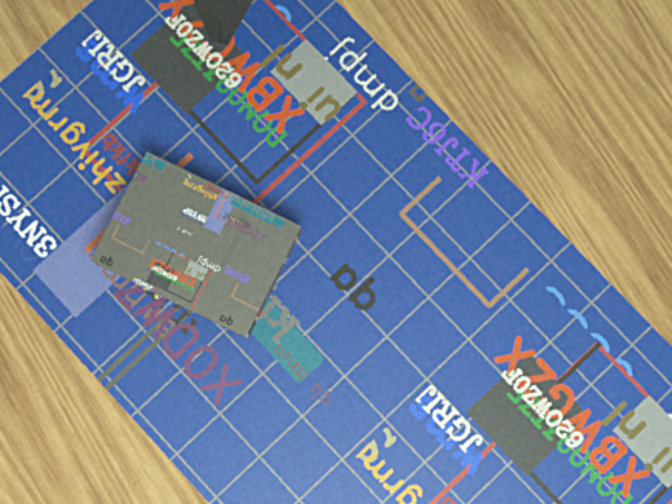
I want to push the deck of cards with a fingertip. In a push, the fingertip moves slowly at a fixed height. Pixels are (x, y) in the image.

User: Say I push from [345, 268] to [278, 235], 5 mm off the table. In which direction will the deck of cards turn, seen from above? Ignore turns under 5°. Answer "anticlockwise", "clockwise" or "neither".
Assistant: anticlockwise
